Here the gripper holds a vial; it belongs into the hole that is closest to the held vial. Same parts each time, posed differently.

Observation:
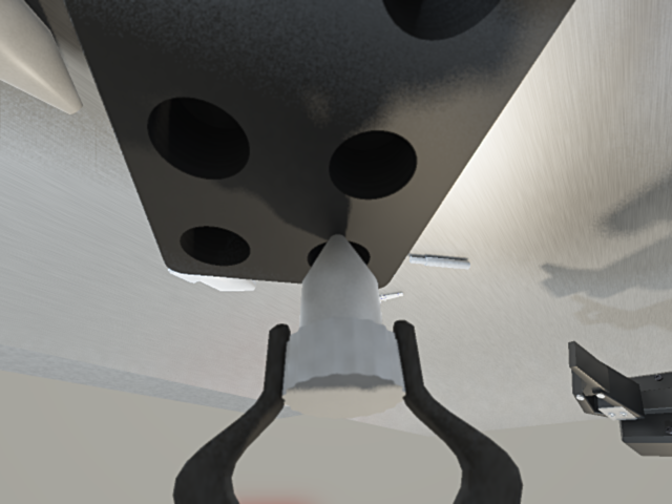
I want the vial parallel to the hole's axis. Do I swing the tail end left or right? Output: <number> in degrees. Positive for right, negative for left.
0
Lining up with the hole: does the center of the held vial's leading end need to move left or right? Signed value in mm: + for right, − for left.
0.2
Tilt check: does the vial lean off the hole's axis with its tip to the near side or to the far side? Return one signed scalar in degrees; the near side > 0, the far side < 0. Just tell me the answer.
-8
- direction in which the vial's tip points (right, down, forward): [-0.03, -0.72, 0.69]

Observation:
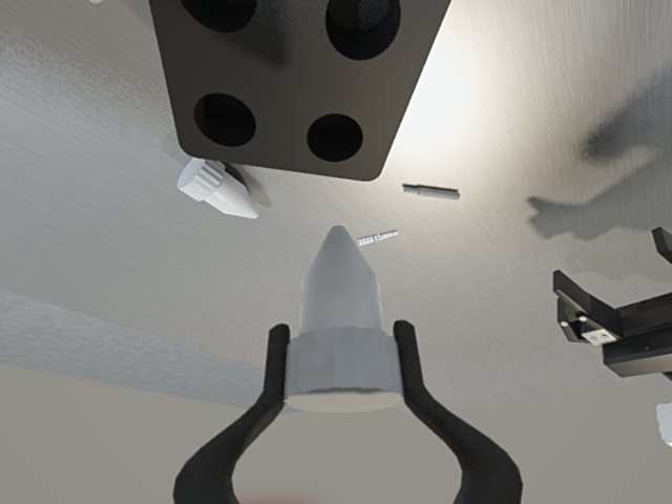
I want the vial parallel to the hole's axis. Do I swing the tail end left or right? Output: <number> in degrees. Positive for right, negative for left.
0
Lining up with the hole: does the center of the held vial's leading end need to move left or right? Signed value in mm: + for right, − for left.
0.0
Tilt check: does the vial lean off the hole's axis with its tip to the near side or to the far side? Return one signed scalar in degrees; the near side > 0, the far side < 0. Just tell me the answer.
0
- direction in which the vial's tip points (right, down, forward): [-0.02, -0.81, 0.58]

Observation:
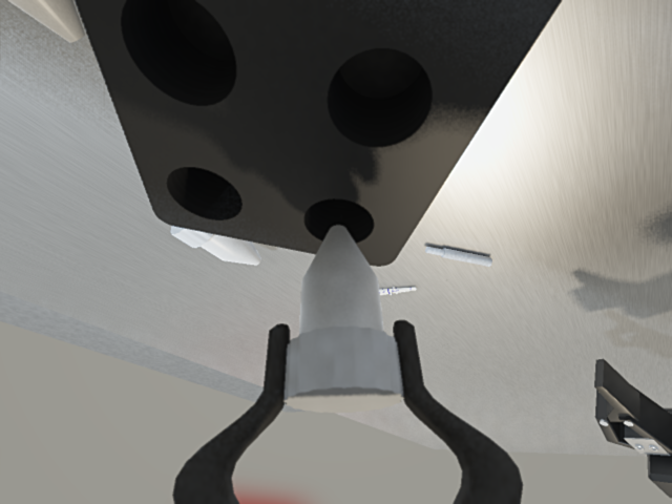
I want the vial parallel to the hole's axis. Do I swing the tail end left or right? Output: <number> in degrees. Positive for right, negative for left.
-7
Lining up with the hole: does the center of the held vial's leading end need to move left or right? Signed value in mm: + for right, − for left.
0.0
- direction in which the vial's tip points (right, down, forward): [-0.02, -0.81, 0.58]

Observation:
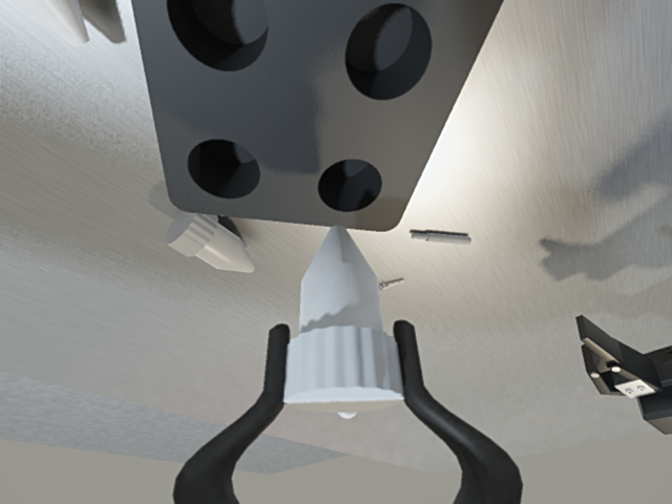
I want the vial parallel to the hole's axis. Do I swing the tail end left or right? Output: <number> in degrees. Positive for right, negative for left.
4
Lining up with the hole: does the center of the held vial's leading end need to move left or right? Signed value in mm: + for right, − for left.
6.8
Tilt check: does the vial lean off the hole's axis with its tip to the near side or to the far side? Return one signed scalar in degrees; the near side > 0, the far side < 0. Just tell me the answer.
7
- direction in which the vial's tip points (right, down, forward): [-0.02, -0.81, 0.58]

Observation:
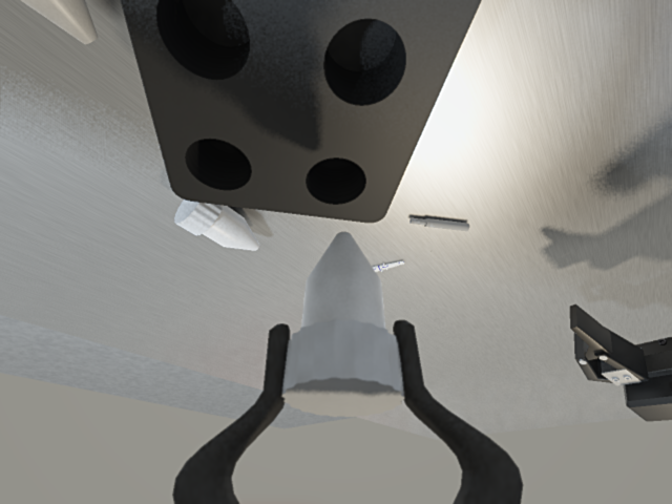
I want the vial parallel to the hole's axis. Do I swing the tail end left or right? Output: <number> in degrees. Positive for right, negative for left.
2
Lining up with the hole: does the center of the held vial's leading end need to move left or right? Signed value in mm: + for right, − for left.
-2.6
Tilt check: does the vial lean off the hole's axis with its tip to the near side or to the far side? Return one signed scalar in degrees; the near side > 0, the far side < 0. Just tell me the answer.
-4
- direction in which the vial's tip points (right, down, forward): [0.02, -0.75, 0.66]

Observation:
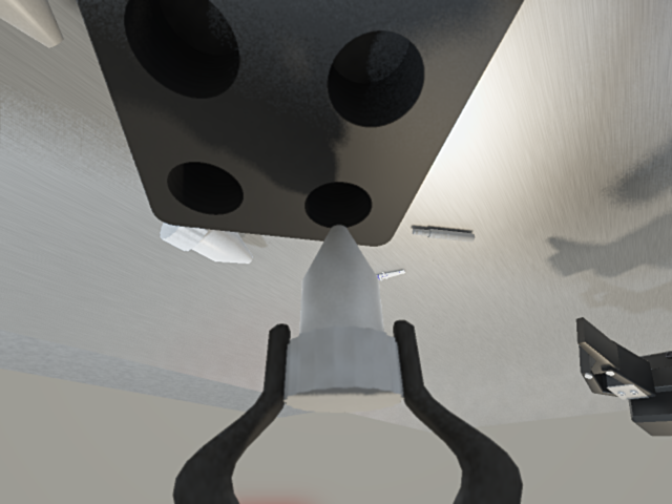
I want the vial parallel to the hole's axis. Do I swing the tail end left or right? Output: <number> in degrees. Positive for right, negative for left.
0
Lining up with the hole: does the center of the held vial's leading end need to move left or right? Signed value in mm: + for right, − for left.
0.2
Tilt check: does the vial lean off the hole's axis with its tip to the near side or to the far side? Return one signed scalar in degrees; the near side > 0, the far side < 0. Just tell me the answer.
0
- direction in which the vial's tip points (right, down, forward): [-0.02, -0.81, 0.58]

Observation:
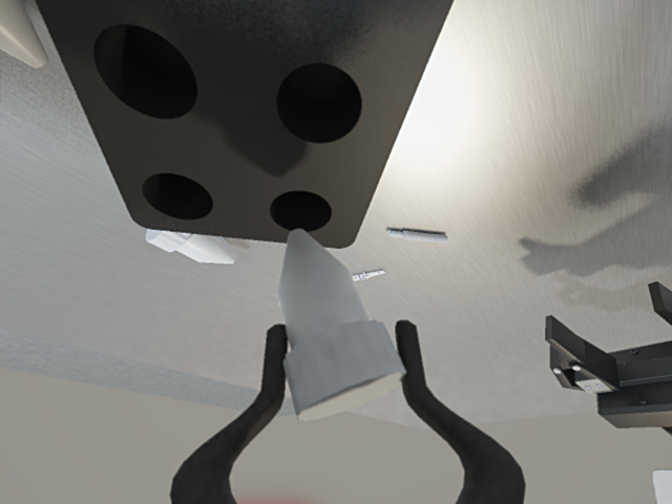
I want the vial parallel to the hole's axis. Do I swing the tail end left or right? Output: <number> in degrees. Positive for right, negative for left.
-18
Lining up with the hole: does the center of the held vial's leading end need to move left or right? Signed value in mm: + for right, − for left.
1.2
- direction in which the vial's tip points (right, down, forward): [-0.33, -0.78, 0.54]

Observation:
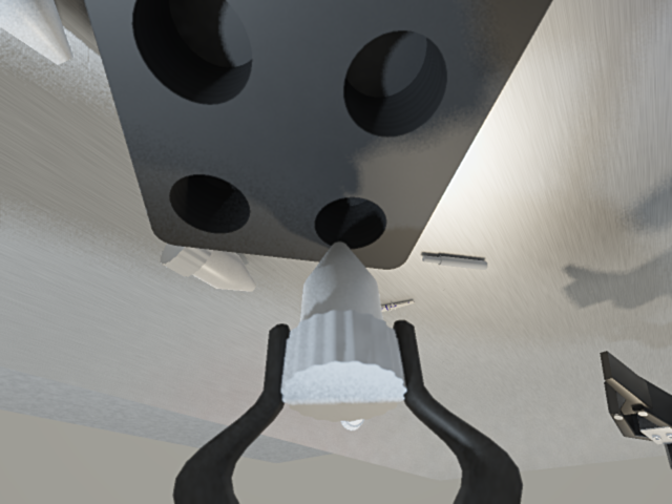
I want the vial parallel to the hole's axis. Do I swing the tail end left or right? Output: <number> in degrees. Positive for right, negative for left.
0
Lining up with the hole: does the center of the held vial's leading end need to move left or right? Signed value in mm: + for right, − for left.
4.5
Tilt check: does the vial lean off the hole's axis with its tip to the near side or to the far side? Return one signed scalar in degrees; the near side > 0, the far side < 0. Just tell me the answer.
-8
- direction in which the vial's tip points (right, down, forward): [-0.01, -0.65, 0.76]
